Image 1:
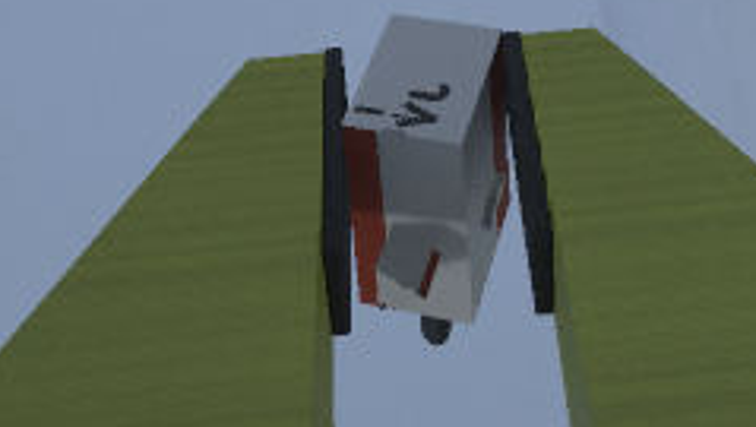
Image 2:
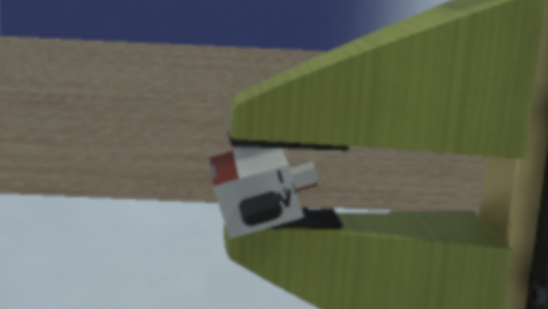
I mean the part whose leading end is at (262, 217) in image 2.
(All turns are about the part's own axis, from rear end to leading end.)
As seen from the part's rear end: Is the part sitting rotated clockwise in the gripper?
Yes
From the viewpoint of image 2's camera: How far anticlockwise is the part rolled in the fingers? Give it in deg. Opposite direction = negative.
19
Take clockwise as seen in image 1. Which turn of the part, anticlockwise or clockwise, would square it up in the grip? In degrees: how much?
Anticlockwise, 19 degrees
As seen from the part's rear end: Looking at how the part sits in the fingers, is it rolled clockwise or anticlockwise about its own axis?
Clockwise
